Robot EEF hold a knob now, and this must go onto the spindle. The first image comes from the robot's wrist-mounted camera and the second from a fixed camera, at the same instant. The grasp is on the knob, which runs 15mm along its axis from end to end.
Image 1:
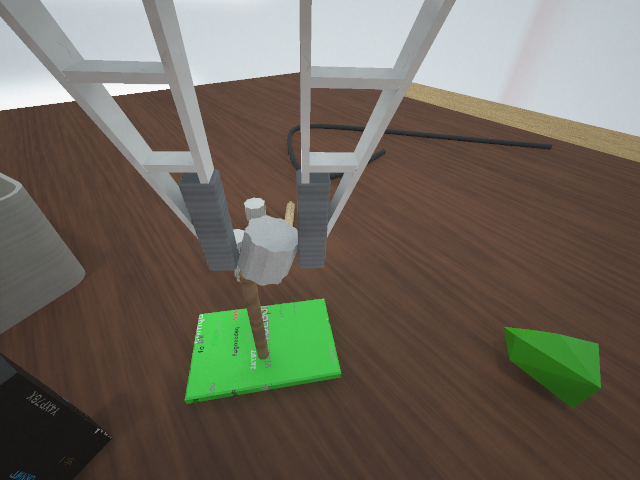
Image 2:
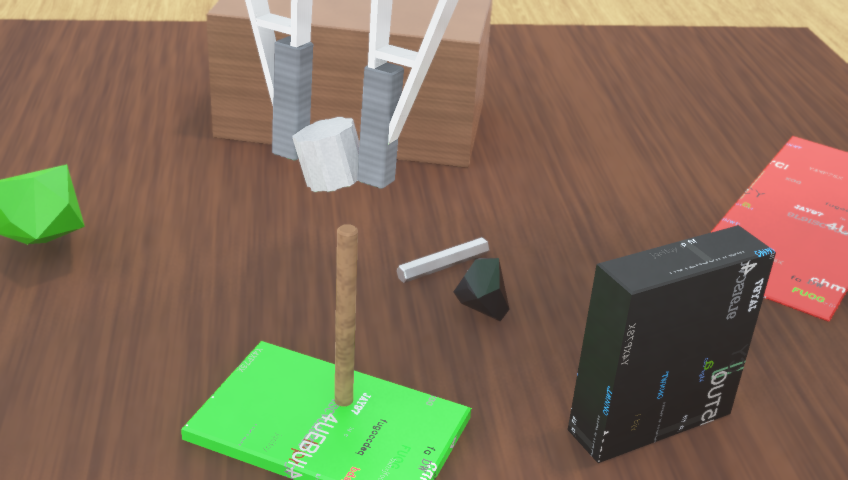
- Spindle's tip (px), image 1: [246, 271]
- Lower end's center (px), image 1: [263, 266]
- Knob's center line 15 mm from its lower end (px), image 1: [273, 233]
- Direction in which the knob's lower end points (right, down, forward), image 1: [-0.34, 0.75, 0.57]
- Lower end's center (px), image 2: [337, 179]
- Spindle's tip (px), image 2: [347, 228]
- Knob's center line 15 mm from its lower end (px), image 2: [323, 130]
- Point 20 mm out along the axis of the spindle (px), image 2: [348, 166]
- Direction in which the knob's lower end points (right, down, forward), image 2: [0.23, 0.88, 0.41]
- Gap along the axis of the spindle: 10.1 mm
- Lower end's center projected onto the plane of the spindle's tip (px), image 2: [337, 209]
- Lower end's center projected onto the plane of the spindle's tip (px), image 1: [265, 285]
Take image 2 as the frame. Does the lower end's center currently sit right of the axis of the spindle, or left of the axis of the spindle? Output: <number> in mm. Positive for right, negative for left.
-3.1
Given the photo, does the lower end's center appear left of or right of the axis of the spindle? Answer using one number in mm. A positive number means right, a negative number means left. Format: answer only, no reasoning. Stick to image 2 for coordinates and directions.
-3.1
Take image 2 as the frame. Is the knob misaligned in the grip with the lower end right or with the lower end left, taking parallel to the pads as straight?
Right
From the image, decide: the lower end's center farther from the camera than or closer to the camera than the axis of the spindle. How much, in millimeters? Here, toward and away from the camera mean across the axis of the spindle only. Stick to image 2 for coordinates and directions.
Farther, 10.3 mm
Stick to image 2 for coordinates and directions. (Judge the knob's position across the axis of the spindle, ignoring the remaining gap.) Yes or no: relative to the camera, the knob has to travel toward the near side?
Yes
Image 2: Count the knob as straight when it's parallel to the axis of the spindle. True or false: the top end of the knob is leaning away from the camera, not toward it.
True
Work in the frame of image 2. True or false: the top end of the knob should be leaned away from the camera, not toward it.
False
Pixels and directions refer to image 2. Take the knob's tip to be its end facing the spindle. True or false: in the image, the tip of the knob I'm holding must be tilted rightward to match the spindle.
False
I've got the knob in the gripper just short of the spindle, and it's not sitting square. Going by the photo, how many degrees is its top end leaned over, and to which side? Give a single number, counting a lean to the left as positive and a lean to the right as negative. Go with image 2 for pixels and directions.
16°
